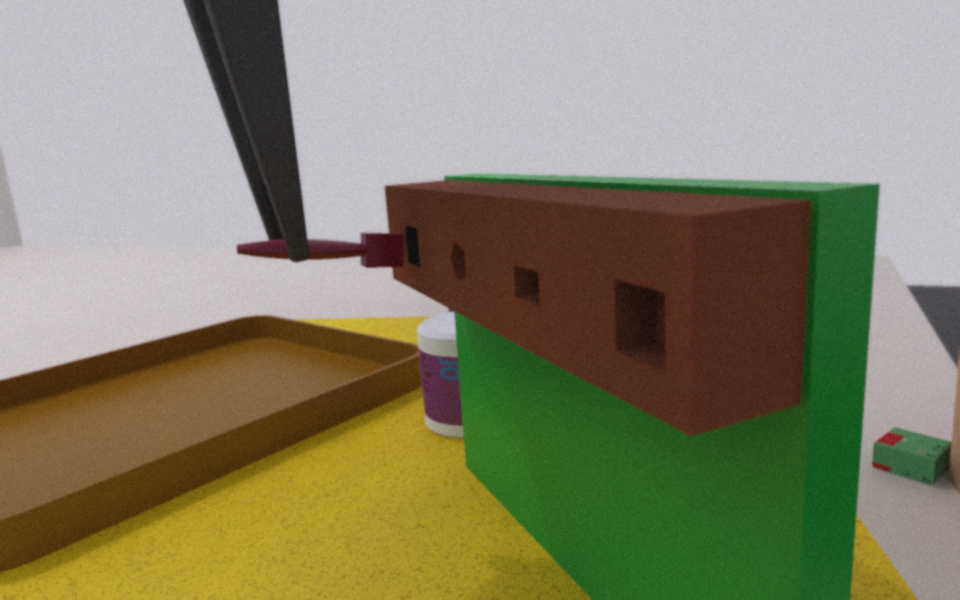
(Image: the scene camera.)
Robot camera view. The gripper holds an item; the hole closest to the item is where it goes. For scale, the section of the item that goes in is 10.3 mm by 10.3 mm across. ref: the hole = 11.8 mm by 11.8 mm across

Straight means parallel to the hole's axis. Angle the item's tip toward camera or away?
away
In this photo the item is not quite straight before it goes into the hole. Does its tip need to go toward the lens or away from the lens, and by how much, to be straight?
Away from the lens, 4°
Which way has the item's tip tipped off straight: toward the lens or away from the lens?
Toward the lens, by 4°.
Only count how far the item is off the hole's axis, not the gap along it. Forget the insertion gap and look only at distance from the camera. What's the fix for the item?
Move it toward the camera.
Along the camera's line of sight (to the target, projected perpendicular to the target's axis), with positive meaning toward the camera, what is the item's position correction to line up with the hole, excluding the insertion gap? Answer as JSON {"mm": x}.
{"mm": 3.1}
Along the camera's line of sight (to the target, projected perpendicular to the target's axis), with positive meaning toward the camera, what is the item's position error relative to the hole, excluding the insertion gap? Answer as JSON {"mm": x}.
{"mm": -3.1}
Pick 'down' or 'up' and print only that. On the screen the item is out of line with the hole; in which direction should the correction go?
up
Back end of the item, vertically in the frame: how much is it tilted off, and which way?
7°, up
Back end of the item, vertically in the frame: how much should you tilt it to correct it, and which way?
7°, down
